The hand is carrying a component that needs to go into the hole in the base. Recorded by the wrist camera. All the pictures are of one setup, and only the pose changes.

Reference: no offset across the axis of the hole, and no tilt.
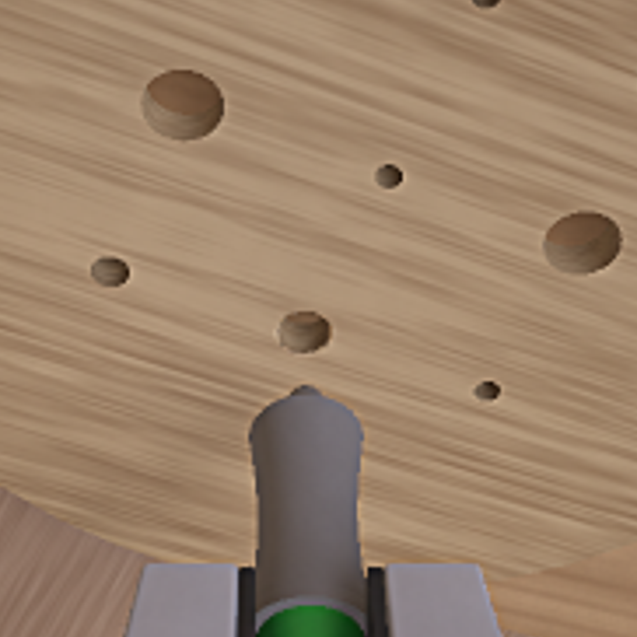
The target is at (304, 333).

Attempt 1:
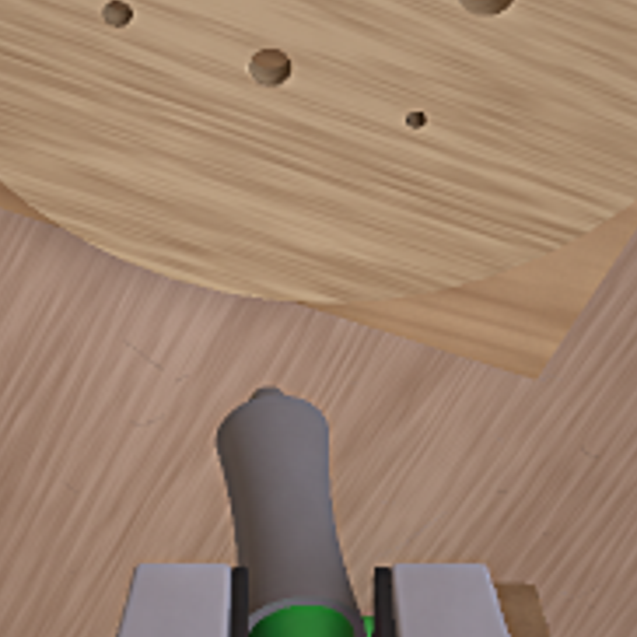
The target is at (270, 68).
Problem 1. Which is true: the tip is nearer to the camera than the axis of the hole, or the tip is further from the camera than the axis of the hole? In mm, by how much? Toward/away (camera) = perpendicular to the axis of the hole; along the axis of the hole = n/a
further, 7 mm
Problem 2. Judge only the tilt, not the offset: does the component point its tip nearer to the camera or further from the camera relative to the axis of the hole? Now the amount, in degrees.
0°
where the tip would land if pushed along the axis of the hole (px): (272, 106)

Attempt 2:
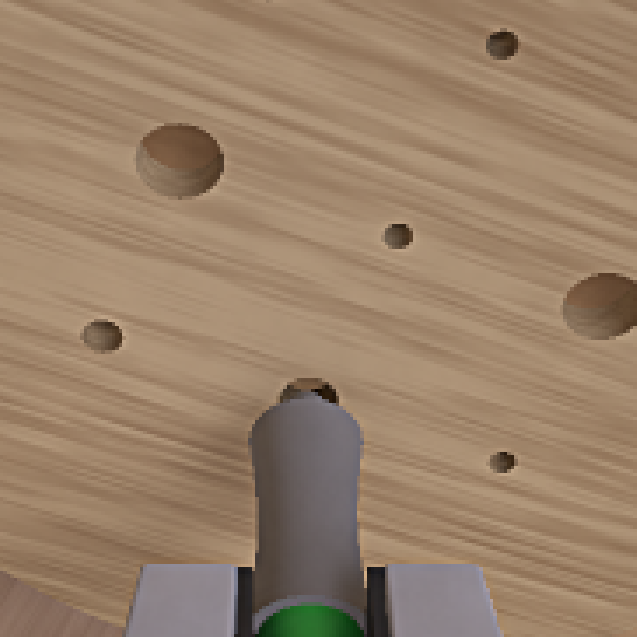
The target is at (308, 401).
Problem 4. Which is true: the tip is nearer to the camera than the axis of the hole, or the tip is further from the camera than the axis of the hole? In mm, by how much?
0 mm
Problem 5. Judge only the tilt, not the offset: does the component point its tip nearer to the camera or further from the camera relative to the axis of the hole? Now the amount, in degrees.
0°
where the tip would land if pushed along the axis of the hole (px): (305, 401)

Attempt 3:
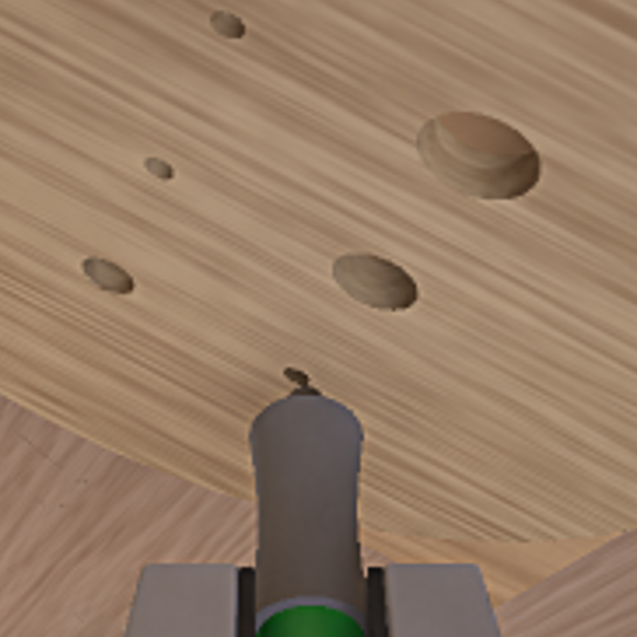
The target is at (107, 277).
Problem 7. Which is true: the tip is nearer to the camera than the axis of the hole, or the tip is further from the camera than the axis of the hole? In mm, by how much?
further, 1 mm
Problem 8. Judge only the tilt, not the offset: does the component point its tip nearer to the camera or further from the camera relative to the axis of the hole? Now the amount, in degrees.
further, 22°
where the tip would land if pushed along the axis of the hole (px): (312, 379)

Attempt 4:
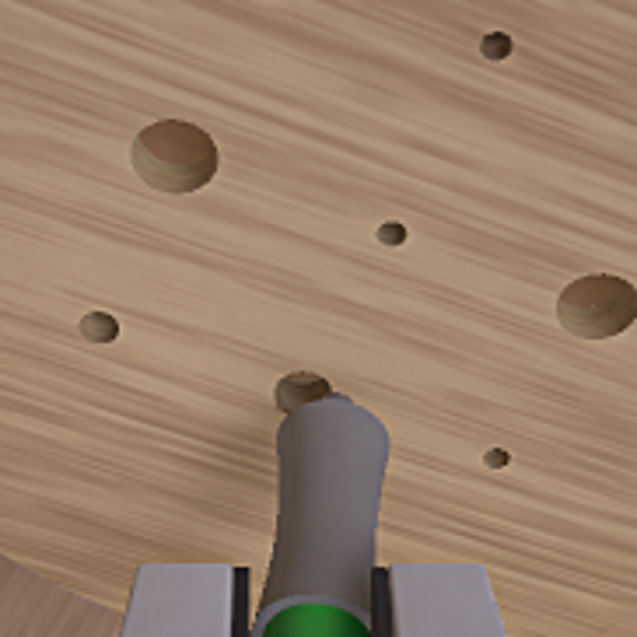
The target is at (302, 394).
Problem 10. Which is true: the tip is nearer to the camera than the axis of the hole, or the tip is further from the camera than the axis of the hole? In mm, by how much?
0 mm
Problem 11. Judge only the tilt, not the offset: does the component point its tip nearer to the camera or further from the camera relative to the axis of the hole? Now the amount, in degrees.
further, 1°
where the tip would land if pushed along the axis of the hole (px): (336, 396)

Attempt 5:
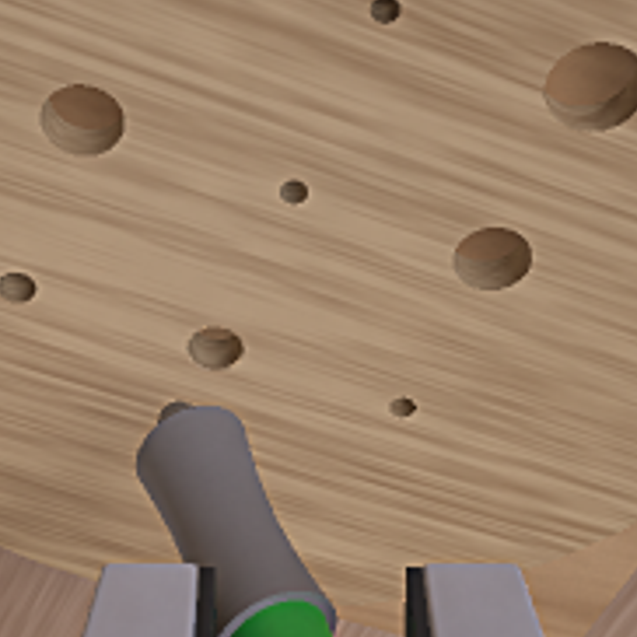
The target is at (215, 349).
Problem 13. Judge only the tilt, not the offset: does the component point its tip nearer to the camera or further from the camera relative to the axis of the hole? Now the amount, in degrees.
further, 3°
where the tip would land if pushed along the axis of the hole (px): (181, 348)

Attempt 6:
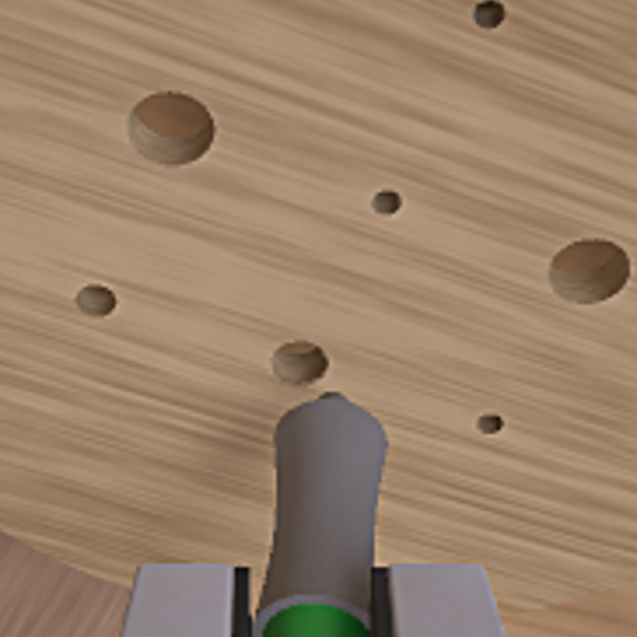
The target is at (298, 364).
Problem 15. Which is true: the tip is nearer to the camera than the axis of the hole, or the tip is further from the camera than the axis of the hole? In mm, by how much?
further, 2 mm
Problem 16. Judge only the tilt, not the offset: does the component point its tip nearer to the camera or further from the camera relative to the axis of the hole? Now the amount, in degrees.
further, 2°
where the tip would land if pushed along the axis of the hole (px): (331, 378)

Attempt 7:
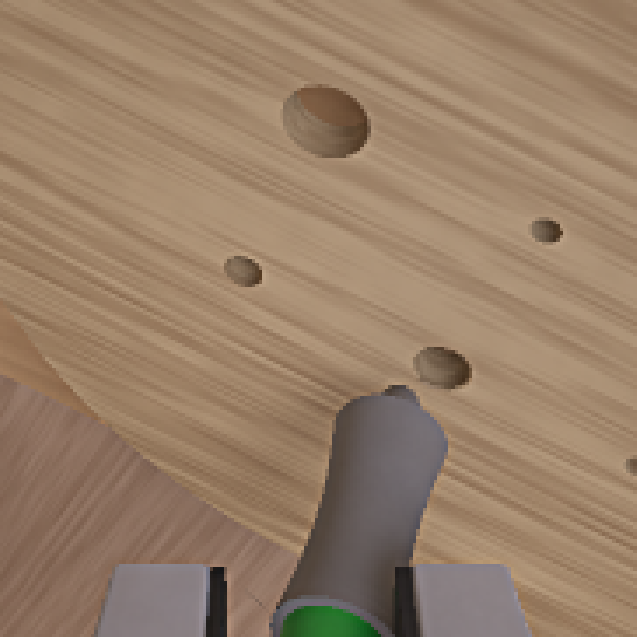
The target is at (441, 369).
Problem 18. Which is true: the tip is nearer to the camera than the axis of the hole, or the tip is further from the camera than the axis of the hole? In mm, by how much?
further, 4 mm
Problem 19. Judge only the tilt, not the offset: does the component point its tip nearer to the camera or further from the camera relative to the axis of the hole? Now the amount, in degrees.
further, 3°
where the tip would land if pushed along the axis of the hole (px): (405, 381)
